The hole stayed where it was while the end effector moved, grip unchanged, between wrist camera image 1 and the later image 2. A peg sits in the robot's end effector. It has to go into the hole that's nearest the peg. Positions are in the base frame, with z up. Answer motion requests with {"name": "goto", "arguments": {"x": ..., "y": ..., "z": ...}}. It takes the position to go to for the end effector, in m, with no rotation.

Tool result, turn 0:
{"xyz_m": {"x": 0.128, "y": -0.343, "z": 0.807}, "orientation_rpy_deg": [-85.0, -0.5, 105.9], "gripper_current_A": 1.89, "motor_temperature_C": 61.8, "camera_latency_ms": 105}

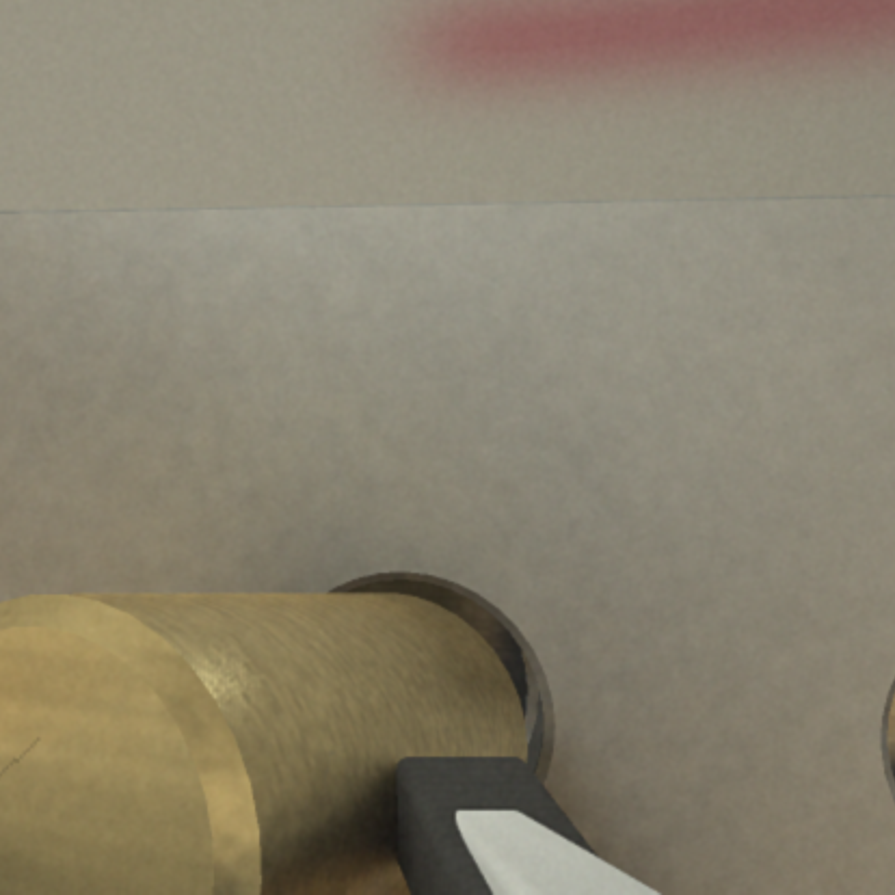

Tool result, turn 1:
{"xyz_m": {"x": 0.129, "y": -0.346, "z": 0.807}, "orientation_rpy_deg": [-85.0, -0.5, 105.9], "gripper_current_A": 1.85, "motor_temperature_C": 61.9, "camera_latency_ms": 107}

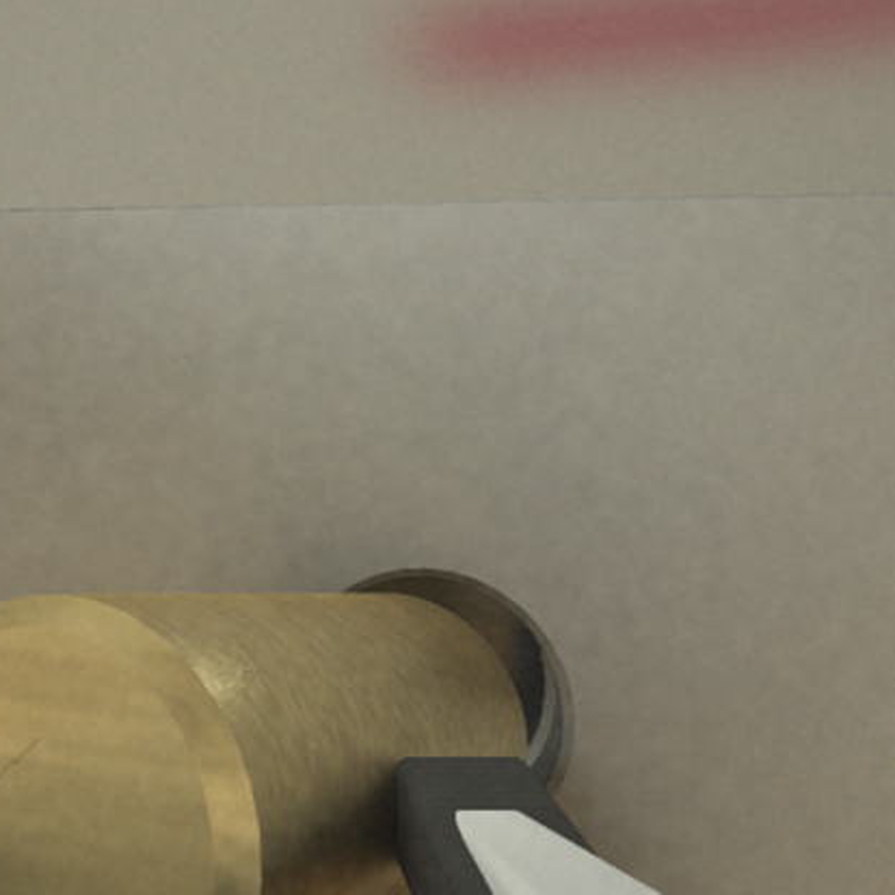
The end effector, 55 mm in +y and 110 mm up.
{"name": "goto", "arguments": {"x": 0.129, "y": -0.291, "z": 0.917}}
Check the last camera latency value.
107 ms
